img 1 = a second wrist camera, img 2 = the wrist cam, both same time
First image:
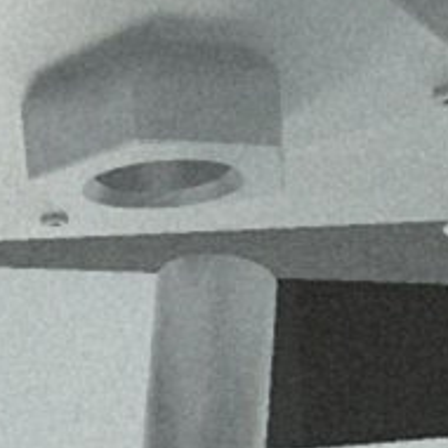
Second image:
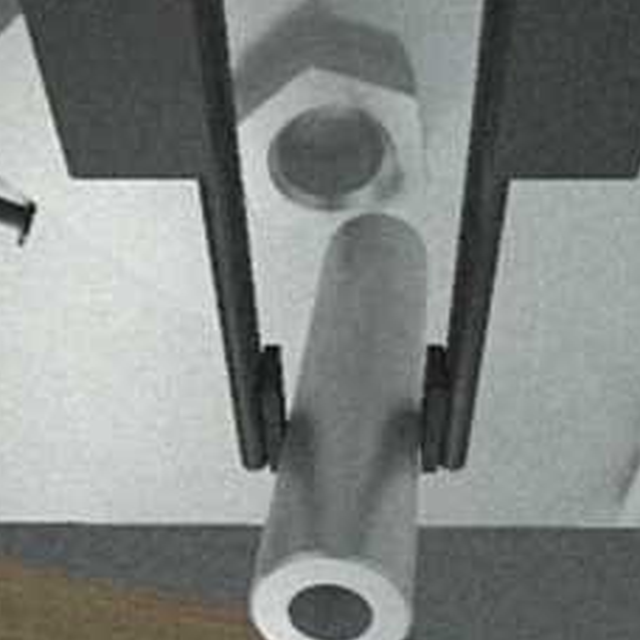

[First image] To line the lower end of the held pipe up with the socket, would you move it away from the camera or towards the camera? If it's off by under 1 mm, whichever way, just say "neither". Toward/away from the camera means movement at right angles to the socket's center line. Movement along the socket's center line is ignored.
towards

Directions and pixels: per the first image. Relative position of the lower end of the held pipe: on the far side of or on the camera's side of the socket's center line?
far side

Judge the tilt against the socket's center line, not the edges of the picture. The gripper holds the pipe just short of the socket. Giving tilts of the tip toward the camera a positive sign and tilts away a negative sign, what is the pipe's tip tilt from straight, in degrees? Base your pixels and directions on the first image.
-16°

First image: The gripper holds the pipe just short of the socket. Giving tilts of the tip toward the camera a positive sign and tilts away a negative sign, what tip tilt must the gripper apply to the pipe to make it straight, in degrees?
+16°

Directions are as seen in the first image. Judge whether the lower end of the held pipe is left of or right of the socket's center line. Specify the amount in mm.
7.2 mm right

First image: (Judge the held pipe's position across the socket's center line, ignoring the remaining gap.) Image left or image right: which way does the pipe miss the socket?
Image right
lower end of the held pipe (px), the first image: [216, 283]
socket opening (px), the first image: [163, 186]
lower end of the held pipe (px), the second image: [376, 261]
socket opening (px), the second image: [331, 161]
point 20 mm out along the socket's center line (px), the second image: [338, 234]
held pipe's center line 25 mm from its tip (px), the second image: [367, 330]
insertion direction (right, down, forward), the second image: [-0.07, -0.80, 0.60]
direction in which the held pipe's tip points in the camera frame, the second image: [0.08, -0.61, 0.79]
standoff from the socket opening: 11.7 mm
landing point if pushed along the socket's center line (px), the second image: [371, 219]
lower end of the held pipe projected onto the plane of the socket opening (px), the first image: [211, 208]

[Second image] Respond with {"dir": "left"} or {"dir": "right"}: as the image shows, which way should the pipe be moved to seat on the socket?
{"dir": "left"}

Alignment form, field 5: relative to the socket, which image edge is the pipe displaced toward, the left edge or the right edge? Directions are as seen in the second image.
Right edge

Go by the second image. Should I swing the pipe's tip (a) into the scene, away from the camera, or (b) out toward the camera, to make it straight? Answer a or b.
b

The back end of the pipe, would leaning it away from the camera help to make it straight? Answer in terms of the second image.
Yes
